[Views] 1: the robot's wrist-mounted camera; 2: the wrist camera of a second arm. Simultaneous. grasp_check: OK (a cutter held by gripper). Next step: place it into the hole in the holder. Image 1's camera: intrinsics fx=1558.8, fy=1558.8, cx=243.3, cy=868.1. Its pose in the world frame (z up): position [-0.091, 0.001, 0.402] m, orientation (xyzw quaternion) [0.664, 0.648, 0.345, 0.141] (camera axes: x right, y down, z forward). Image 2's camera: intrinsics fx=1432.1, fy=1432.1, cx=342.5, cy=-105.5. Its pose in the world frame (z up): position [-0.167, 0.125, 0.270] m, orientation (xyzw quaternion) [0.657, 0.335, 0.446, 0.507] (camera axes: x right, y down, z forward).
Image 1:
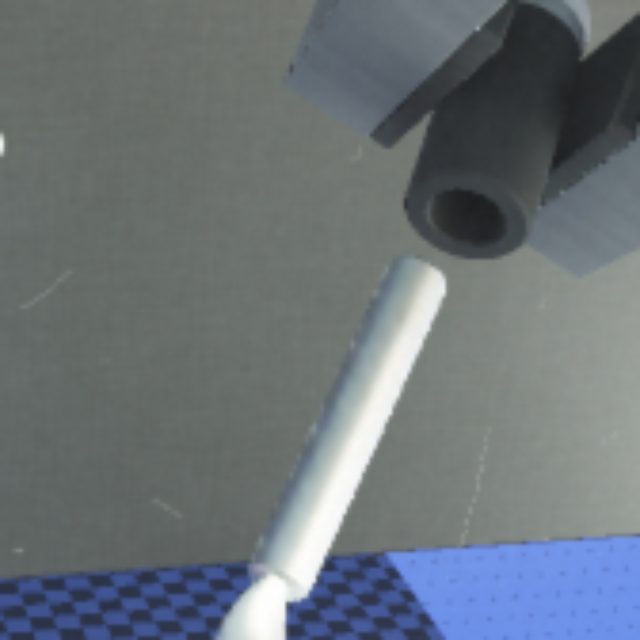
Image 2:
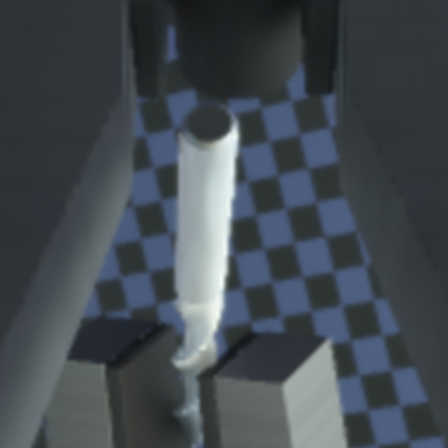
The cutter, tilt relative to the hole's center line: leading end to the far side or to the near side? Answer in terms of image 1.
Near side
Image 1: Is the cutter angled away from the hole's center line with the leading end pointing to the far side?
No
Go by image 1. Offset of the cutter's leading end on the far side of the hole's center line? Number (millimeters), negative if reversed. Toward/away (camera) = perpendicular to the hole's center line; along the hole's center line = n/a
-2.1
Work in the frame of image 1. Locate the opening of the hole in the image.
(466, 219)
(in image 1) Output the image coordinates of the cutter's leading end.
(419, 272)
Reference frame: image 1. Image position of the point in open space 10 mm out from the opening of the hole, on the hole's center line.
(436, 314)
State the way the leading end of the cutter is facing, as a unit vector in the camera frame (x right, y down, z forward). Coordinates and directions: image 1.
[0.40, -0.90, 0.16]
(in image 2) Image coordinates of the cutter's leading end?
(209, 123)
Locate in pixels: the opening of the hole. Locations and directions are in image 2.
(239, 56)
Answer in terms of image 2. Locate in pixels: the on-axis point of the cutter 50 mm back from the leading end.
(194, 361)
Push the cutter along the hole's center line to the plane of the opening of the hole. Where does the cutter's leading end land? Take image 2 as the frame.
(205, 65)
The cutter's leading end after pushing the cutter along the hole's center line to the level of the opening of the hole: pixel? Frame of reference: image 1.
(443, 195)
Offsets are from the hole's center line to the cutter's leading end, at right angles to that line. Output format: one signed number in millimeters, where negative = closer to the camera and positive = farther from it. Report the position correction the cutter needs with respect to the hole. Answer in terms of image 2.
0.9
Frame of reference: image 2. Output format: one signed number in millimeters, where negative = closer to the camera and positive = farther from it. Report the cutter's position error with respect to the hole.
-0.9
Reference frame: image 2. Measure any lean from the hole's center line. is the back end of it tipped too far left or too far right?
left
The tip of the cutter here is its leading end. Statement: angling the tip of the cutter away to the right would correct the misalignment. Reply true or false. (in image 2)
false
